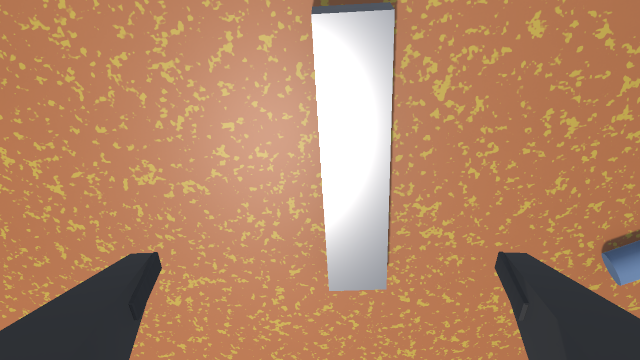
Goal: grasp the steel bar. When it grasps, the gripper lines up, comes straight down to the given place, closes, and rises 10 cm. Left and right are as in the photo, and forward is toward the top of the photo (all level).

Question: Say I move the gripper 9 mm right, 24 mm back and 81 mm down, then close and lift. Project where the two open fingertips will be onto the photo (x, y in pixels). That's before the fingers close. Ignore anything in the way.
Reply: [252, 172] and [443, 171]

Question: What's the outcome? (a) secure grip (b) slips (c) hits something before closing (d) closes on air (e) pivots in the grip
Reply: a

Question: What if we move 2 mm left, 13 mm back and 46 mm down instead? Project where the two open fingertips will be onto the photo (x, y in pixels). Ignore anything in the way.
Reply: [204, 196] and [438, 195]

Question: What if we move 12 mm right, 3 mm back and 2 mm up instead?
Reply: [212, 274] and [549, 274]

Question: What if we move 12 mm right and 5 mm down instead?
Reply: [212, 247] and [537, 246]

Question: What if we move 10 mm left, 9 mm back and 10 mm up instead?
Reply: [109, 316] and [456, 317]
